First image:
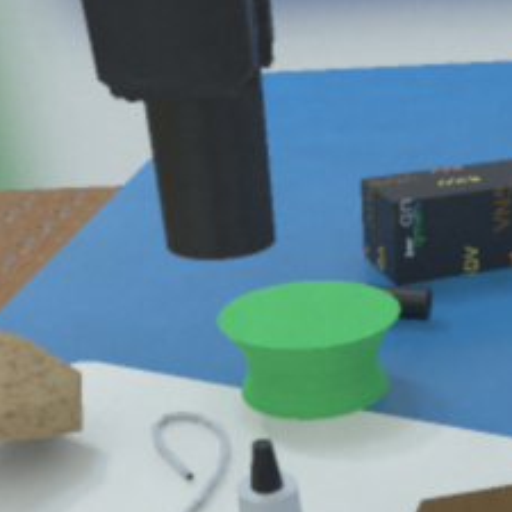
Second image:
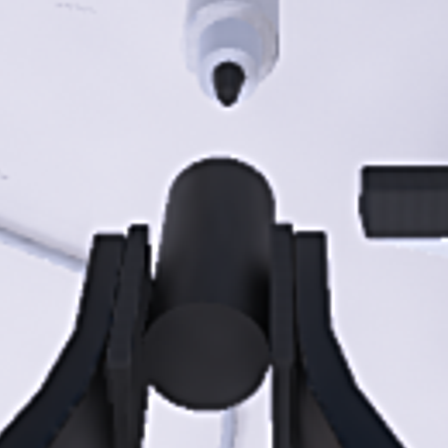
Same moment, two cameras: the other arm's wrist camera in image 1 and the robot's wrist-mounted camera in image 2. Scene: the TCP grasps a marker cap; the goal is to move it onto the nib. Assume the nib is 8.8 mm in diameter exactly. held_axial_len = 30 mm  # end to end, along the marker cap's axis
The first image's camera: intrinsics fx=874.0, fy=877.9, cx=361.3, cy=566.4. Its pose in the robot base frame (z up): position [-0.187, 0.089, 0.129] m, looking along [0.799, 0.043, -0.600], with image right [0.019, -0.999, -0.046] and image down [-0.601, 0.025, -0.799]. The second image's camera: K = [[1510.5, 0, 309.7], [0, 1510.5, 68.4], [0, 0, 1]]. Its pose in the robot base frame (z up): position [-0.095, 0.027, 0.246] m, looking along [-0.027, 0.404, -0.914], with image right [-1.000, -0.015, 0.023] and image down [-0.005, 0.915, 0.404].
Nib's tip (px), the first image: (261, 443)
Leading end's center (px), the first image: (221, 244)
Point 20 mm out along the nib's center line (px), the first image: (241, 285)
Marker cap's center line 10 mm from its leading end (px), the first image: (209, 144)
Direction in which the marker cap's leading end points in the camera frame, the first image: [0.03, 0.81, 0.59]
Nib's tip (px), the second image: (227, 97)
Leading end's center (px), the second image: (221, 204)
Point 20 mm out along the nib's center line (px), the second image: (222, 172)
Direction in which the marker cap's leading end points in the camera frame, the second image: [0.00, -0.39, 0.92]
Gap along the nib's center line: 24.6 mm
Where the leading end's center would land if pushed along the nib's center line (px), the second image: (227, 108)
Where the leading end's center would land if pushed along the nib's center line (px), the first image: (249, 443)

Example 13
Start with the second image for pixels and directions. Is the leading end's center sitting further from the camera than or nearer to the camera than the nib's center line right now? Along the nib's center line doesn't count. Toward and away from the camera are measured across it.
Further

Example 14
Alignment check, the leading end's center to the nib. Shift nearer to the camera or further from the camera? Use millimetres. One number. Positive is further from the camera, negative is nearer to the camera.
-1.5

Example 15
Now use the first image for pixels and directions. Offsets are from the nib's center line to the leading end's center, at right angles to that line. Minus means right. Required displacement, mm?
-1.5 mm

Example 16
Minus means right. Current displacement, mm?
1.5 mm
